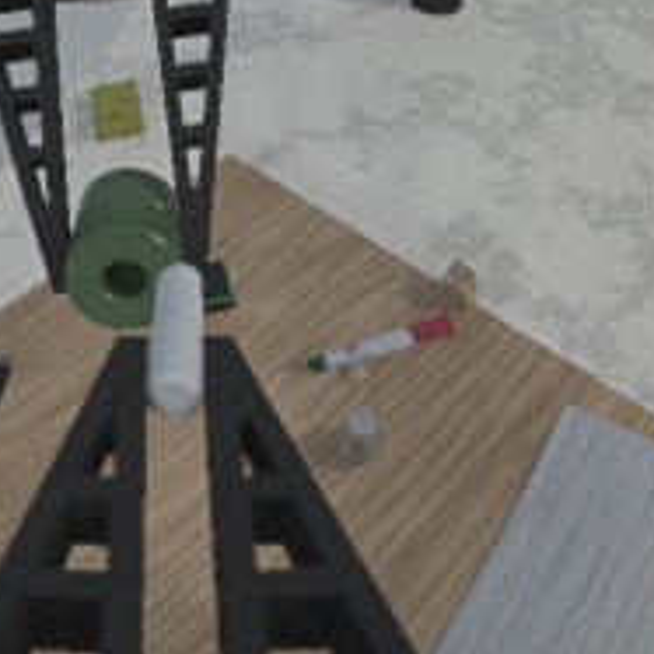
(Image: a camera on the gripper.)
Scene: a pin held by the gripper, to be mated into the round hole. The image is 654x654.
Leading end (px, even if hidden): (180, 281)

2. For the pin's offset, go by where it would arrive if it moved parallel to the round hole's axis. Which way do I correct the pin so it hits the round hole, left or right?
left
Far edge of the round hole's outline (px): (124, 301)
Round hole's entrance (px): (124, 281)
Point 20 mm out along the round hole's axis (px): (119, 338)
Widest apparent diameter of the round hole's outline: 46 px
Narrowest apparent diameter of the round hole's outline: 39 px
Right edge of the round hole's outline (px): (147, 282)
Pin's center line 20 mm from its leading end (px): (176, 342)

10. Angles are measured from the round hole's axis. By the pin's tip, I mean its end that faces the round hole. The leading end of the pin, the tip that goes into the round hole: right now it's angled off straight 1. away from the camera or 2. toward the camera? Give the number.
1
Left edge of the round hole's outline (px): (101, 281)
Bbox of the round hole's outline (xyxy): [101, 262, 147, 301]

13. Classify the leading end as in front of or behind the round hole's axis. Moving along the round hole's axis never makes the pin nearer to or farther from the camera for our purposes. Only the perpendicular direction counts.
In front

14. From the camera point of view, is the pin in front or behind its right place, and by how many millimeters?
In front, 17.6 mm
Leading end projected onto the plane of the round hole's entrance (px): (177, 205)
